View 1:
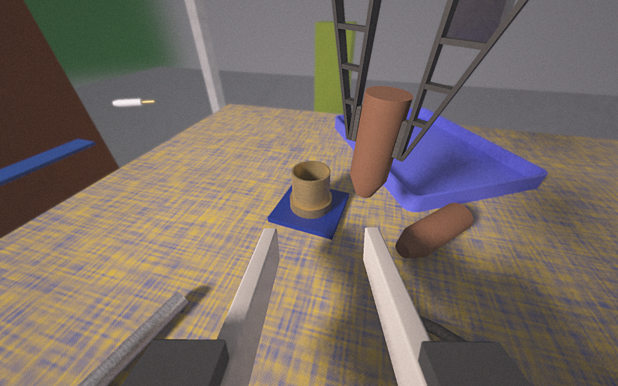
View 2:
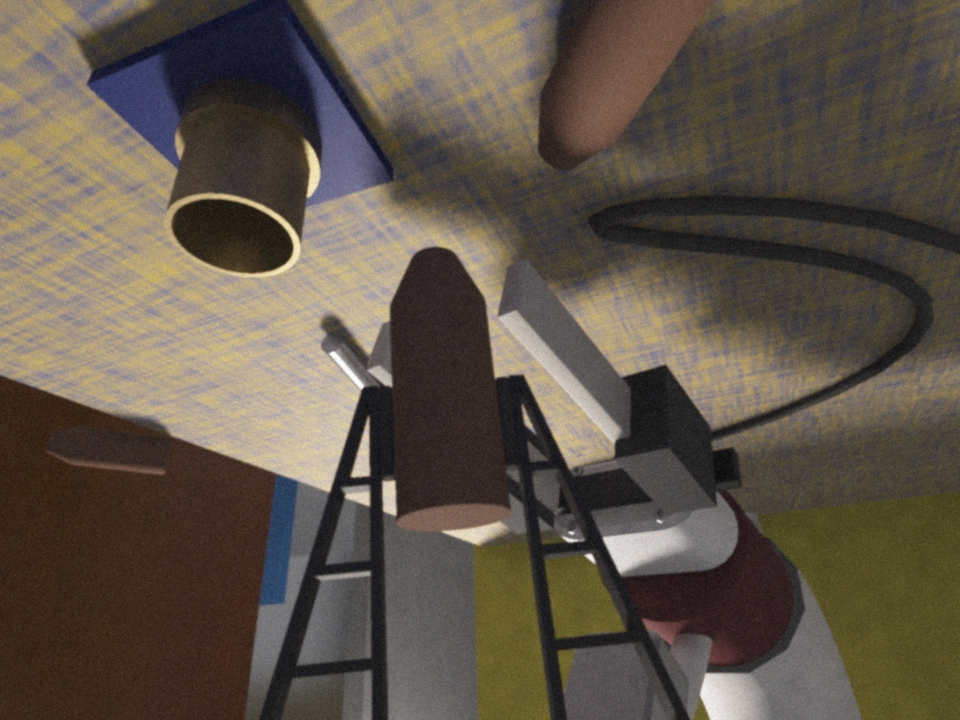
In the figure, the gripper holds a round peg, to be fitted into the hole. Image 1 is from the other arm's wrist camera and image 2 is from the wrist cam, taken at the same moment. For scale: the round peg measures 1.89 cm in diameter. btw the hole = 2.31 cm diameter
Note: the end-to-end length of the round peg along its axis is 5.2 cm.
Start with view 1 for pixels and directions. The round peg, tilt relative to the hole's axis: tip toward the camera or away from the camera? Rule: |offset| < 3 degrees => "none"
none
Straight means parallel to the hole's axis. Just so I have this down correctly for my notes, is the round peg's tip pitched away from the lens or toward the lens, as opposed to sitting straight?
Away
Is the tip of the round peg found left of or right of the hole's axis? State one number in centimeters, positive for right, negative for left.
3.21
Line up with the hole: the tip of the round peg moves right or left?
left
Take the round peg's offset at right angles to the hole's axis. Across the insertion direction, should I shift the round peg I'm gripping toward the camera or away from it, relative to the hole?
I should shift it away from the camera.
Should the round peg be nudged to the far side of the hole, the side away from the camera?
Yes
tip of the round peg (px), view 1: (364,191)
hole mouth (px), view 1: (311,170)
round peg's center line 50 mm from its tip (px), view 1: (387,98)
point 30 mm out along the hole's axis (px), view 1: (311,126)
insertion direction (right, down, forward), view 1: [-0.01, 0.80, 0.60]
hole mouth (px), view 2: (234,239)
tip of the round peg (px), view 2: (434,261)
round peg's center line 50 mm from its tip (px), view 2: (453,506)
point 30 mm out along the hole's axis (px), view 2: (207,372)
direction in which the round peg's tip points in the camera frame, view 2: [-0.09, -0.89, 0.44]
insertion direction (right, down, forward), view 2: [-0.03, -0.89, 0.45]
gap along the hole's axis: 0.45 cm
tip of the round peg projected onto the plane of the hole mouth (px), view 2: (434,244)
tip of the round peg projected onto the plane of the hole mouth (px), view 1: (363,198)
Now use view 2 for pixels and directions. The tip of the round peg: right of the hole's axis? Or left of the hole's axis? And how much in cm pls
right, 3.95 cm
